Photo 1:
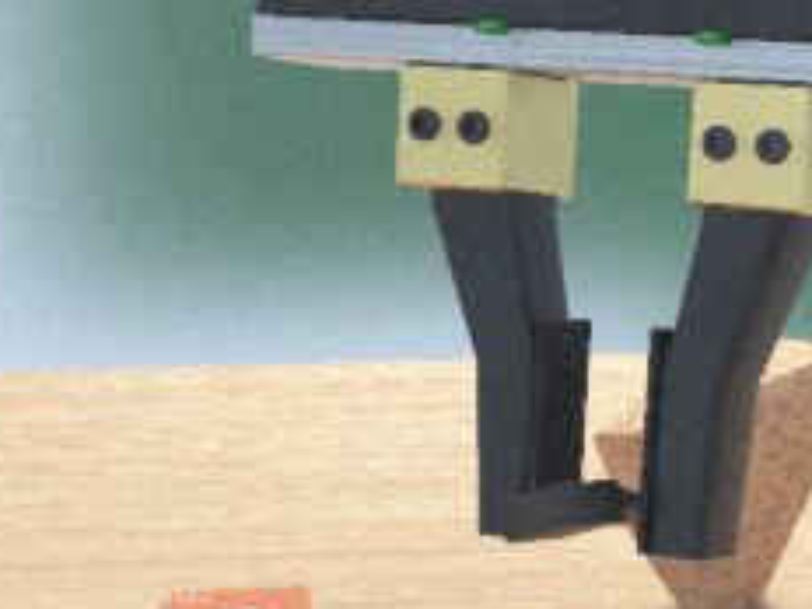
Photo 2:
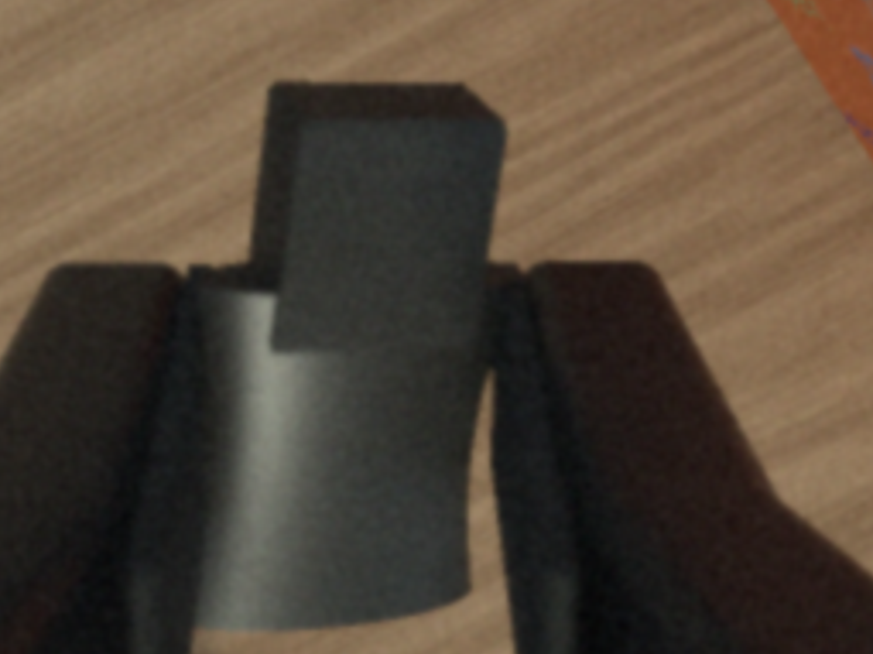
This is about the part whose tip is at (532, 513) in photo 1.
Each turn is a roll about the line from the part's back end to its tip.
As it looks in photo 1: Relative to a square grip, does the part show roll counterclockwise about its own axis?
yes
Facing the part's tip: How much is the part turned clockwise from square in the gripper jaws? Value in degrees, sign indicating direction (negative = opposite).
-19
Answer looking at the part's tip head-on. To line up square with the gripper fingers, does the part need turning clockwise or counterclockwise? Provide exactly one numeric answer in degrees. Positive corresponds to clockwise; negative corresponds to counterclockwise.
19
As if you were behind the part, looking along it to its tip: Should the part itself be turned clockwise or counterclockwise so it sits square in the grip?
counterclockwise
